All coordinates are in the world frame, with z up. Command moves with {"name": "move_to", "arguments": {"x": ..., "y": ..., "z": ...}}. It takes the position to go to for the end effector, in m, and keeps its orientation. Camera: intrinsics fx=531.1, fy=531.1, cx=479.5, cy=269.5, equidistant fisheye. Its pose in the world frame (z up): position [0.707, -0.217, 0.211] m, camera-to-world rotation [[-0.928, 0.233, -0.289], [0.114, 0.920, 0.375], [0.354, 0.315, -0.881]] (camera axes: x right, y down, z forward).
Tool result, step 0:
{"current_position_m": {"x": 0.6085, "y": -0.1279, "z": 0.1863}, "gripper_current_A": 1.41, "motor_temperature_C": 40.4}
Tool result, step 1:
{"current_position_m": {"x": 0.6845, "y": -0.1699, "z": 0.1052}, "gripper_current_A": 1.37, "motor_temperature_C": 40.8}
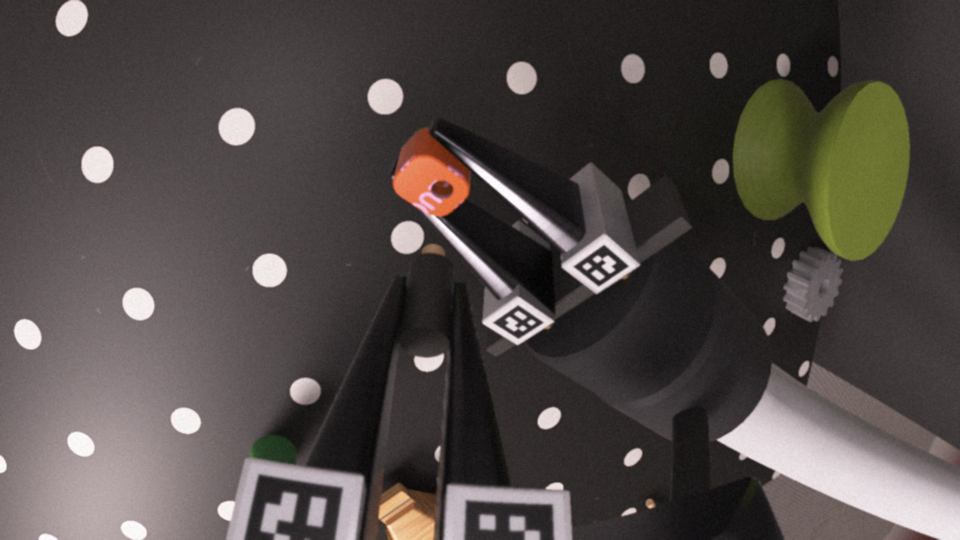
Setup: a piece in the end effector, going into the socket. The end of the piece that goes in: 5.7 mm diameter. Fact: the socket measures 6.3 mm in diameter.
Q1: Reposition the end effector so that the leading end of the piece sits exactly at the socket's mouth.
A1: {"name": "move_to", "arguments": {"x": 0.6743, "y": -0.1795, "z": 0.0839}}

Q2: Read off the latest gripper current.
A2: 1.37 A
